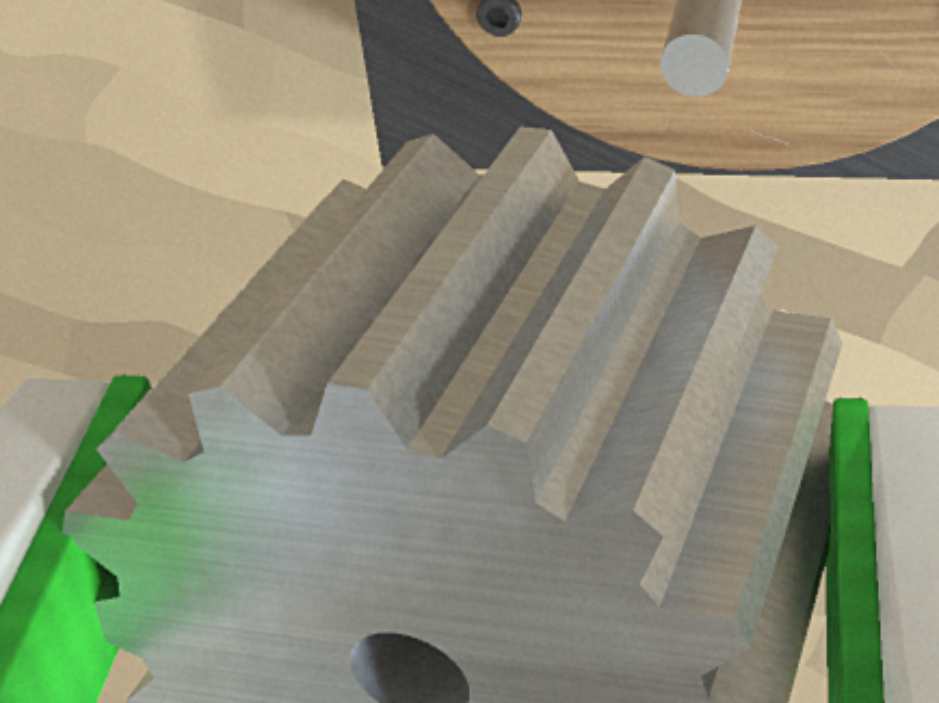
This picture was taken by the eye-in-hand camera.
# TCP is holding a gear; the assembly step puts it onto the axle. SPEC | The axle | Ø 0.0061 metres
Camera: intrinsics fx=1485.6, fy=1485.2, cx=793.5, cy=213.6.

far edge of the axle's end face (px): (686, 95)
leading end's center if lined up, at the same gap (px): (623, 380)
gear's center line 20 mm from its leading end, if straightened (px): (498, 631)
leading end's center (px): (565, 388)

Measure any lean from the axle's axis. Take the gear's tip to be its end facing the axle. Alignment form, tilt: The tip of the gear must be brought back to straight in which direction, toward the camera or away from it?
The tip must be brought back 3° away from the camera.

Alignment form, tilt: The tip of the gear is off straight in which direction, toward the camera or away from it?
The tip is off straight by 3° toward the camera.
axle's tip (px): (694, 65)
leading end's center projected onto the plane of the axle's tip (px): (652, 72)

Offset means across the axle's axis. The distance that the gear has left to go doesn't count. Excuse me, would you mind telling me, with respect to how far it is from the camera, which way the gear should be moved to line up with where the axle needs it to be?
Nearer the camera

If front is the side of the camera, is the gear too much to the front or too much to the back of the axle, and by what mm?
Too much to the back, 1.7 mm.
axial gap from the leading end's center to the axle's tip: 44.6 mm
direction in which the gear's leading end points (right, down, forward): [0.21, -0.53, 0.82]
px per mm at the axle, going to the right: 11.4
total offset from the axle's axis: 3.8 mm
